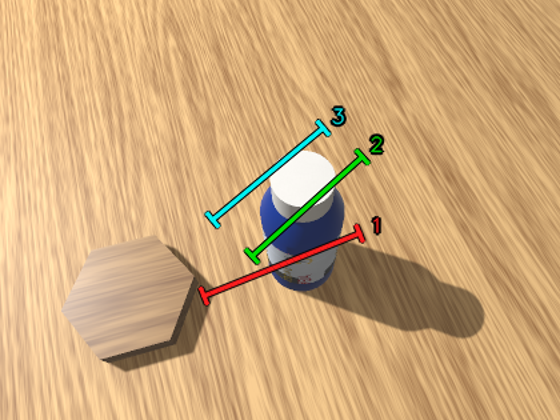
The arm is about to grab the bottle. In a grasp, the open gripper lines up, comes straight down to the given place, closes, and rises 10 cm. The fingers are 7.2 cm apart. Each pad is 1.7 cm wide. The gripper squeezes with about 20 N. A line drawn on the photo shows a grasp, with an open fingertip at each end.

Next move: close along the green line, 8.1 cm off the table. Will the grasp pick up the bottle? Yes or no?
Yes
